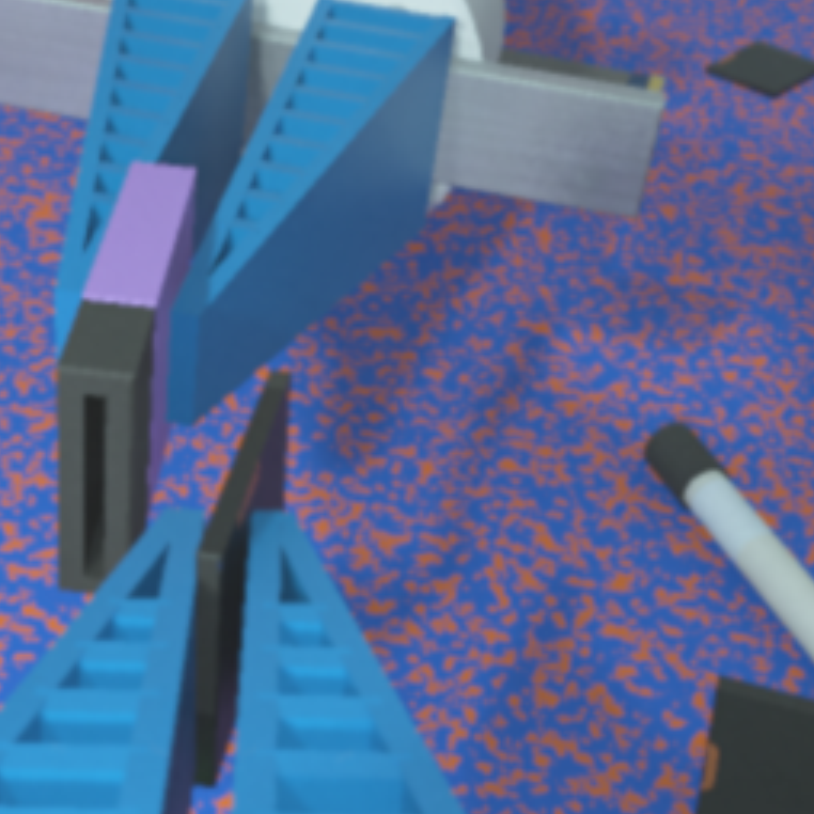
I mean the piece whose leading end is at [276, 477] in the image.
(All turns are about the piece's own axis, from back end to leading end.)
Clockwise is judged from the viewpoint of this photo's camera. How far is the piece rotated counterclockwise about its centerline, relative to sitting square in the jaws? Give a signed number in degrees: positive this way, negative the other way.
-0.7
